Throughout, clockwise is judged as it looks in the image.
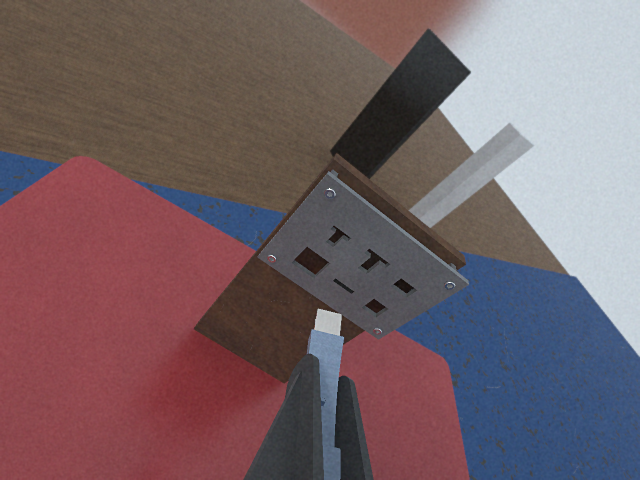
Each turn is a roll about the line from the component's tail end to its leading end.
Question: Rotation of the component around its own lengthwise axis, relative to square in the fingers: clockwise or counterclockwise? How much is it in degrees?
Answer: Counterclockwise, 23°
